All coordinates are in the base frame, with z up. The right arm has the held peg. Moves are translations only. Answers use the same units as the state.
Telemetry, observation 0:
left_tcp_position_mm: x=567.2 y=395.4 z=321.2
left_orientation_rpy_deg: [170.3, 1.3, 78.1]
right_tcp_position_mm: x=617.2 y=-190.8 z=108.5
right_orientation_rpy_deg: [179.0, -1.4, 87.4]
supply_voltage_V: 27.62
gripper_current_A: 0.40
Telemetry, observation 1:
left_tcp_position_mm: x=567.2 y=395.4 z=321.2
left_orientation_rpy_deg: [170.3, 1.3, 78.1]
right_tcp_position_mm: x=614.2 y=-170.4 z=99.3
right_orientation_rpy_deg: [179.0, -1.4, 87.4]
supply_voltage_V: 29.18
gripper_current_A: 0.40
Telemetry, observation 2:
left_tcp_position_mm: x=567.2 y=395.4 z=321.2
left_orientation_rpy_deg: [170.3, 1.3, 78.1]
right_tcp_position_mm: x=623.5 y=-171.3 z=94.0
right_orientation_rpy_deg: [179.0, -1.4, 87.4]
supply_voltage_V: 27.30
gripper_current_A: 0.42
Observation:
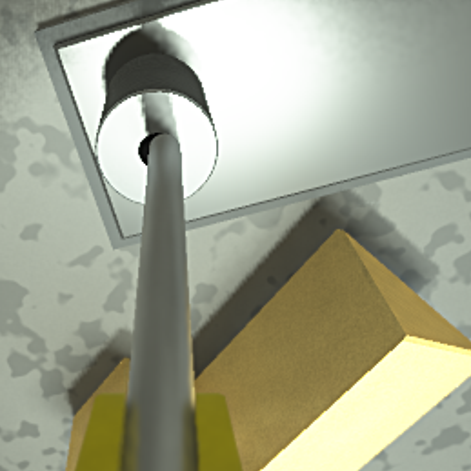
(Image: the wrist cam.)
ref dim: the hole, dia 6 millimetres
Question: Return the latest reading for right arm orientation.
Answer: [179.0, -1.4, 87.4]
